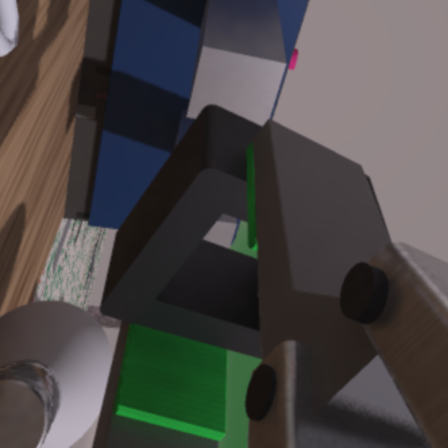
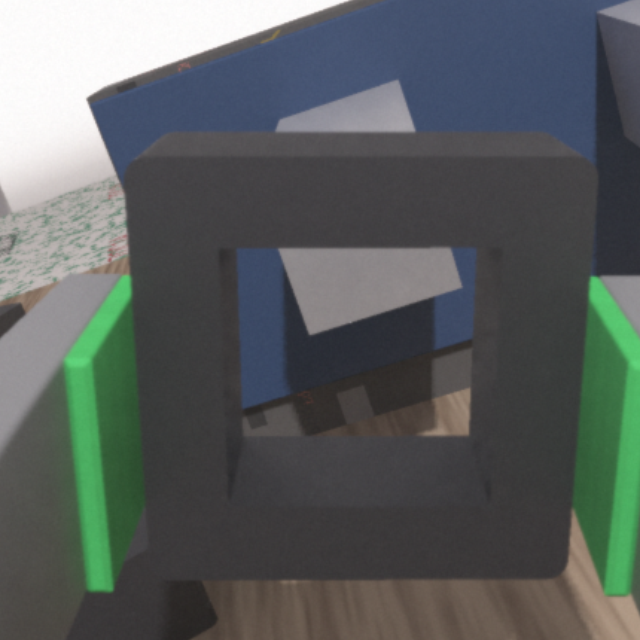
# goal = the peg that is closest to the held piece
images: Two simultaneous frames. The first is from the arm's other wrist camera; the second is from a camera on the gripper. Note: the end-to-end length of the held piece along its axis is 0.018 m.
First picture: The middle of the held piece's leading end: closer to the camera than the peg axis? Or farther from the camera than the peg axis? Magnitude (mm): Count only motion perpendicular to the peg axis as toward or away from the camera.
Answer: 0 mm

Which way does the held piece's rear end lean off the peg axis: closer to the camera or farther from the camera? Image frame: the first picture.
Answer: Farther

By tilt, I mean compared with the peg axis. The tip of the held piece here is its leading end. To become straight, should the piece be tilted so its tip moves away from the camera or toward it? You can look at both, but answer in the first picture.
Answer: It should be tilted so its tip moves away from the camera.

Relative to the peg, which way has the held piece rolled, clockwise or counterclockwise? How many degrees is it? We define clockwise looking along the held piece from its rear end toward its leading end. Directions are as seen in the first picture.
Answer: Clockwise, 18°

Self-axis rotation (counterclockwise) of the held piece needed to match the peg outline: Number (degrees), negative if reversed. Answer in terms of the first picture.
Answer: 18

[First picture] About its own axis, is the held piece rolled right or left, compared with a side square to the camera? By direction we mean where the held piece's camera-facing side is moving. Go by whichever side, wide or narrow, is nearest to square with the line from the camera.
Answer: Right

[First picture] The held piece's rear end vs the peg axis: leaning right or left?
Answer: Right

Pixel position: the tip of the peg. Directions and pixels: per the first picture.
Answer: [235, 90]

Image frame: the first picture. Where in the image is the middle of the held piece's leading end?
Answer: [243, 207]

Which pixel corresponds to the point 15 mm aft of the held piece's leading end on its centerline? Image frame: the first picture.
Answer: [246, 266]

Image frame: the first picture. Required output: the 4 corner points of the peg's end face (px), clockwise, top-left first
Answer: [202, 46], [286, 63], [265, 131], [186, 117]

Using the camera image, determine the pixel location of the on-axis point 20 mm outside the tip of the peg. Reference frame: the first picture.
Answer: [234, 132]

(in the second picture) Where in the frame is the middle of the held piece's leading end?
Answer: [356, 327]

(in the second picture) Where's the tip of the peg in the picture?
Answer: [360, 236]

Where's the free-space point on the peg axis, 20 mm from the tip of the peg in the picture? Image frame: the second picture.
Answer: [361, 276]

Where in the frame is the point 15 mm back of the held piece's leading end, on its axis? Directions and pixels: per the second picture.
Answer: [359, 373]

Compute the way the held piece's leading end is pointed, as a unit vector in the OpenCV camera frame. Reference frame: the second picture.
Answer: [-0.01, -0.35, 0.94]

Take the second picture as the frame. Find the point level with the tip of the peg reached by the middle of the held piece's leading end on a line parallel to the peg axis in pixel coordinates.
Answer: [354, 222]

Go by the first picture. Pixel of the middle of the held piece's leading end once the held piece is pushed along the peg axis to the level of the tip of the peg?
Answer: [243, 91]

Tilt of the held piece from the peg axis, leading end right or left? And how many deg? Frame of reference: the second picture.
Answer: Left, 1°

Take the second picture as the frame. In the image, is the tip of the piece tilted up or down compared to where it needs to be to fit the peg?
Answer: down

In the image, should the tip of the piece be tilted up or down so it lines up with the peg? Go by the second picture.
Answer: up

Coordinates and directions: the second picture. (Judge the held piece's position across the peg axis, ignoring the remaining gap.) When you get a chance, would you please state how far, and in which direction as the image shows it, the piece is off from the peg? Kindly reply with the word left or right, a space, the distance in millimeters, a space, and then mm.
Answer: left 1 mm

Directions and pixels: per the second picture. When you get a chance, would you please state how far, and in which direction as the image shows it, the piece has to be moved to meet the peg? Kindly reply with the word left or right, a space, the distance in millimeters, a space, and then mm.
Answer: right 1 mm
